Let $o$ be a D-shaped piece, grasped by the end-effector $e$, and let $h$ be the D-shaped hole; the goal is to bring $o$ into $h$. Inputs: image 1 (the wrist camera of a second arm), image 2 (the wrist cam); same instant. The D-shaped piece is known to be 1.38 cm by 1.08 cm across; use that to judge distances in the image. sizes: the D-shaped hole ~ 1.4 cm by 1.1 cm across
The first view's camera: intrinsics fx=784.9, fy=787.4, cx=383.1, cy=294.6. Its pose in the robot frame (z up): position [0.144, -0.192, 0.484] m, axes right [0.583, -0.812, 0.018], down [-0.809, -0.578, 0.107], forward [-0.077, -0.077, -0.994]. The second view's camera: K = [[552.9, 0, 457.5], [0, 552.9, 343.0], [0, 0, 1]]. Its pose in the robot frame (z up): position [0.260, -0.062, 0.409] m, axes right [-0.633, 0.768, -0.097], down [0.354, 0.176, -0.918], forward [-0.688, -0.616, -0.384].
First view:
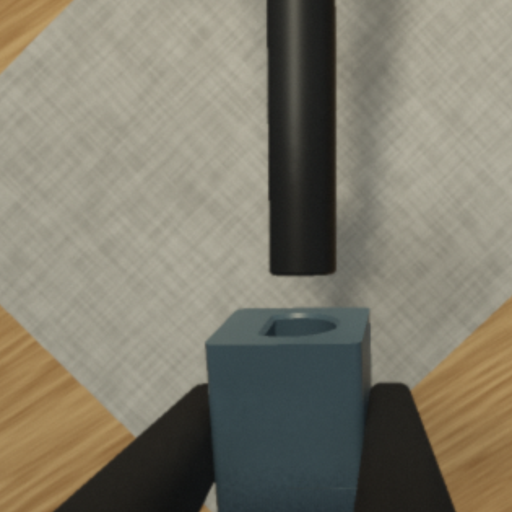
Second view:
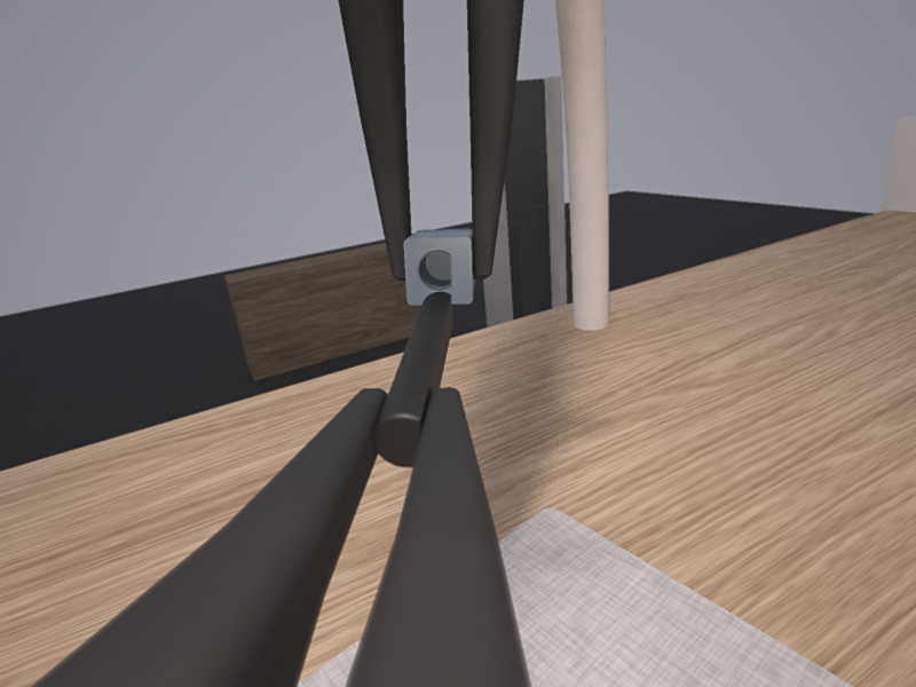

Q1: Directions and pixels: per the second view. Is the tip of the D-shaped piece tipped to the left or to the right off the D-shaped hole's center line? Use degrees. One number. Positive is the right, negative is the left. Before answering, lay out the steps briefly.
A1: Tip at [441, 309]
50 mm back along its center line: [422, 375]
If it were straight, that would be at [425, 353]
The difference has a component of 2.9 px to the left
At about 3.77 px/mm, that's 2.9 / 3.77 = 0.8 mm
Its back end leans asin(0.8 / 50) = 1° that way, so its tip points to the right
=> 1
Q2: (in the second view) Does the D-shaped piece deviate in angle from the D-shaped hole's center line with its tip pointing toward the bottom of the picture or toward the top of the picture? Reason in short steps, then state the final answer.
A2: Tip at [441, 309]
50 mm back along its center line: [422, 375]
If it were straight, that would be at [425, 353]
The difference has a component of 22.0 px toward the bottom of the picture
At about 3.58 px/mm, that's 22.0 / 3.58 = 6.1 mm
Its back end leans asin(6.1 / 50) = 7° that way, so its tip points toward the top of the picture
=> Up
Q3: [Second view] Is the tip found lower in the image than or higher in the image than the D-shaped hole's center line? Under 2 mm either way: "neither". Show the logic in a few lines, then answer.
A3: Tip at [441, 309], D-shaped hole at [438, 271]
Gap along the axis ≈ 6.0 mm
Pushed straight in, it lands at [442, 305]
Its miss has a component of 34.1 px toward the bottom of the picture
Scale that way ≈ 2.77 px/mm
Offset = 34.1 / 2.77 = 12.3 mm
=> Lower
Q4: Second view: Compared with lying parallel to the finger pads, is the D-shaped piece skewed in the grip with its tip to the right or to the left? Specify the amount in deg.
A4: Right, 1°
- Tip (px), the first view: [297, 273]
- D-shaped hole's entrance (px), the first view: [293, 324]
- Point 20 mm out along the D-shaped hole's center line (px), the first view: [287, 200]
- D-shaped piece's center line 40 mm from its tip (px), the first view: [295, 39]
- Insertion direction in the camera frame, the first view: [0.02, 0.98, 0.21]
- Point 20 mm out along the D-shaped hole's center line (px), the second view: [433, 282]
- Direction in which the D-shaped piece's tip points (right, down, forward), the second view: [0.07, -0.40, 0.91]
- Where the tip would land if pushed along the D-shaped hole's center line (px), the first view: [299, 307]
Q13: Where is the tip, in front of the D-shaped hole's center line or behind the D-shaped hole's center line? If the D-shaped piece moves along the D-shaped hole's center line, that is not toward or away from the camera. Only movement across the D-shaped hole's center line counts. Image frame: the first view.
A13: Behind
